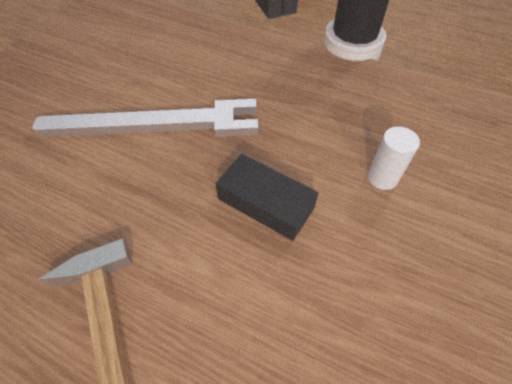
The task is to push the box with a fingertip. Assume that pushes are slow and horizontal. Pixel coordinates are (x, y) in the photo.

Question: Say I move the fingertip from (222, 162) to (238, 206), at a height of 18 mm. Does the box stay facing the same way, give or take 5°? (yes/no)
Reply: no
